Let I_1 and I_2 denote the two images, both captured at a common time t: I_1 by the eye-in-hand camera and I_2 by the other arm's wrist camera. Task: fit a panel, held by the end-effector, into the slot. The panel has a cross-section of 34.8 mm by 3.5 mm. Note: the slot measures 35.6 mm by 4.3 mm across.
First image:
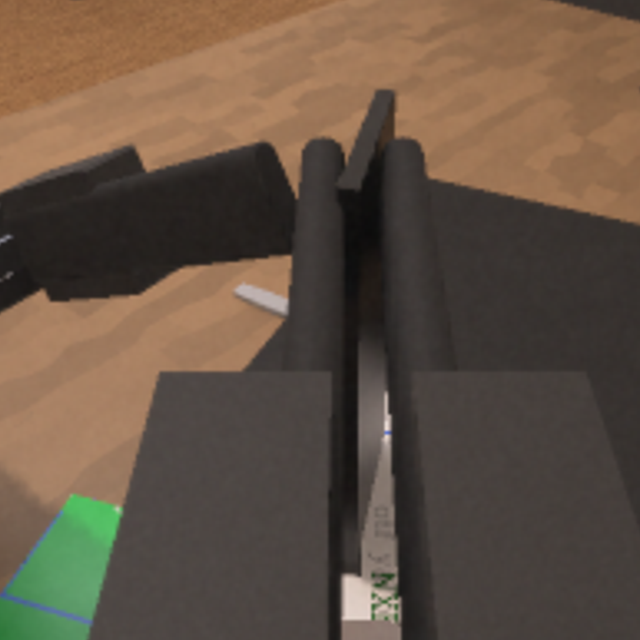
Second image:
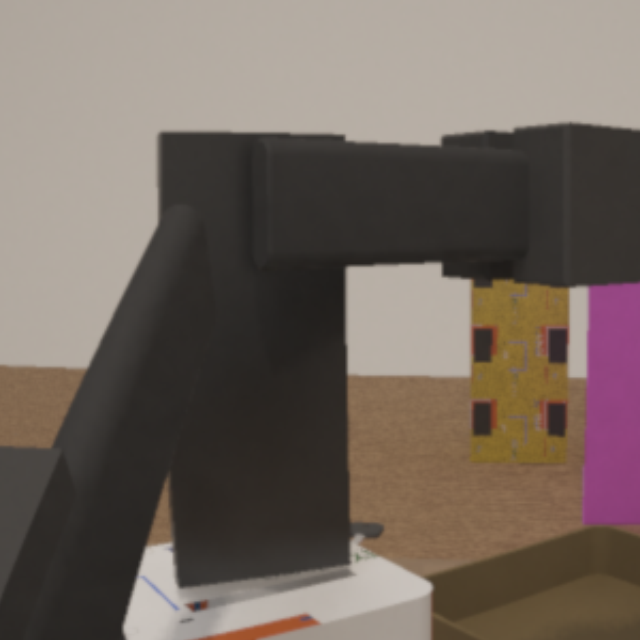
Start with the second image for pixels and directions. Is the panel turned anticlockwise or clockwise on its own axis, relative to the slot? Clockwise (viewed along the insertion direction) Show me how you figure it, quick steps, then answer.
Across its leading end, its midline runs from (176, 586) to (348, 562)
Matched to the slot, that would run from (181, 591) to (341, 557)
So it's rolled about 10° clockwise
So: Clockwise

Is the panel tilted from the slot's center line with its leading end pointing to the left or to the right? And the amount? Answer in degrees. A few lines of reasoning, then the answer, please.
Leading end at (264, 574)
50 mm back along its center line: (254, 316)
If it were straight, that would be at (254, 316)
The difference has a component of 0.0 px to the left
At about 5.44 px/mm, that's 0.0 / 5.44 = 0.0 mm
Its upper end leans asin(0.0 / 50) = 0° that way
So: 0°

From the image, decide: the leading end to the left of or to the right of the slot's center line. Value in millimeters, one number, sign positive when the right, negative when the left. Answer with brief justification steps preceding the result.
Leading end at (264, 574), slot at (273, 589)
Gap along the axis ≈ 2.5 mm
Pushed straight in, it lands at (265, 586)
Its miss has a component of 8.3 px to the left
Scale that way ≈ 5.17 px/mm
Offset = 8.3 / 5.17 = 1.6 mm
So: -1.6

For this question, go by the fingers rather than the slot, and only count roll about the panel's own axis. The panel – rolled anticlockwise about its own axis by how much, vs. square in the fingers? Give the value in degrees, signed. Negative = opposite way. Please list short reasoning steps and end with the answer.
Across its leading end, its midline runs from (176, 586) to (348, 562)
Square in the fingers, that would run from (181, 592) to (340, 557)
So it's rolled about 11° clockwise
So: -11

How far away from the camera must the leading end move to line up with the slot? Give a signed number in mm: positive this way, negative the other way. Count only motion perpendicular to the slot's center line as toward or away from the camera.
-2.1

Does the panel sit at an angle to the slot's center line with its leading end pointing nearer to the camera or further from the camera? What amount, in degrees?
0°
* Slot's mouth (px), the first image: (351, 501)
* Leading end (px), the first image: (363, 491)
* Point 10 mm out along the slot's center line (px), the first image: (351, 468)
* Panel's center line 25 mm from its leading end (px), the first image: (365, 404)
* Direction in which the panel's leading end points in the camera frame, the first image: [0.00, 0.84, 0.54]
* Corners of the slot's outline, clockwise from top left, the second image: (183, 604), (347, 568), (358, 574), (192, 612)
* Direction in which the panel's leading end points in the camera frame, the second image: [0.00, 1.00, 0.09]
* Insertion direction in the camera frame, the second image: [0.00, 1.00, 0.09]
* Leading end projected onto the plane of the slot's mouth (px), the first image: (363, 499)
